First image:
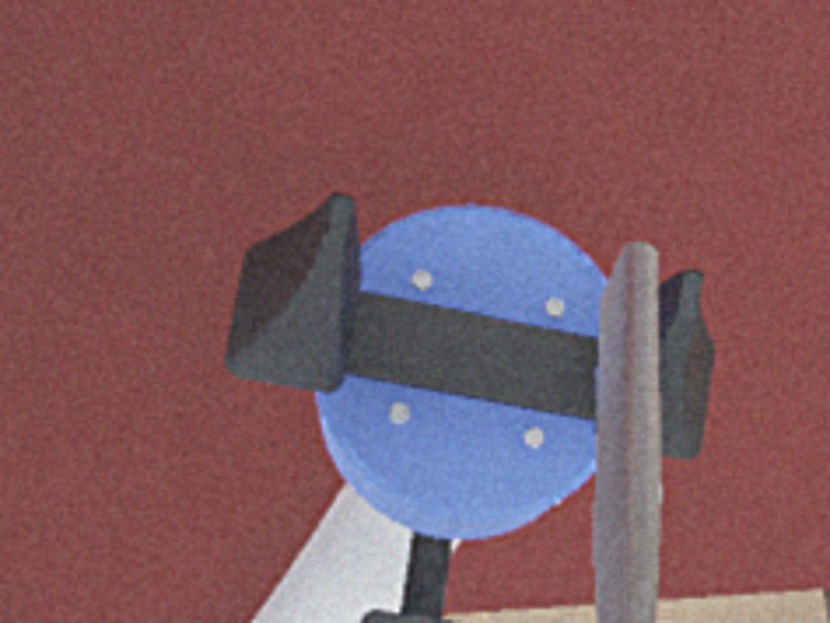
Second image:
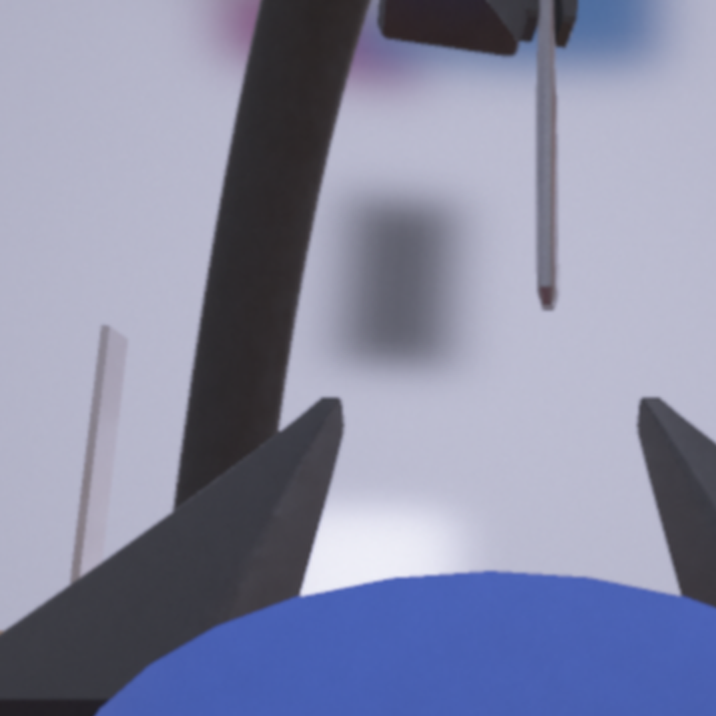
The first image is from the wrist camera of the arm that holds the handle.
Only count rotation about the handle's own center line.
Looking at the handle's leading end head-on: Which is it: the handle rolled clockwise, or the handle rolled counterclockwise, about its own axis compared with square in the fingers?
Counterclockwise
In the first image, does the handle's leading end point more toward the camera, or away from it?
Away
